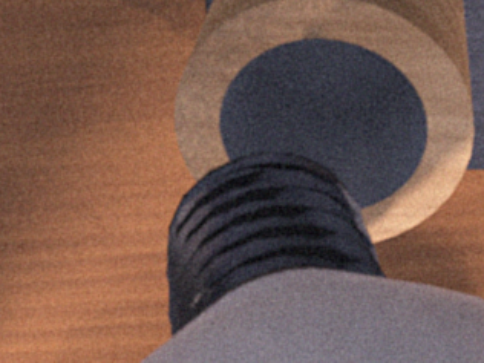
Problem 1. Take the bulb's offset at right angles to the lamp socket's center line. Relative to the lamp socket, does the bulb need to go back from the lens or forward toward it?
Forward toward the lens, 14.3 mm.
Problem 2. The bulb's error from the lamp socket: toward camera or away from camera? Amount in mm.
Away from camera, 14.3 mm.
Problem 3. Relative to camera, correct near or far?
Near
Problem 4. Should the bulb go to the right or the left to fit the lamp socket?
It should go to the right.
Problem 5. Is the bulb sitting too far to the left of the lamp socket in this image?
Yes
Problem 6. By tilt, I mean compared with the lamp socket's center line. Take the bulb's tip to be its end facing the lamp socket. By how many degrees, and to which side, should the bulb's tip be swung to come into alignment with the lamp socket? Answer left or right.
14 degrees, right
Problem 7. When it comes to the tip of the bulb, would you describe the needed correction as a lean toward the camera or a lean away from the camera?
Toward
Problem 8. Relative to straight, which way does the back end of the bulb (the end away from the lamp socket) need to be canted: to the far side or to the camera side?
Far side
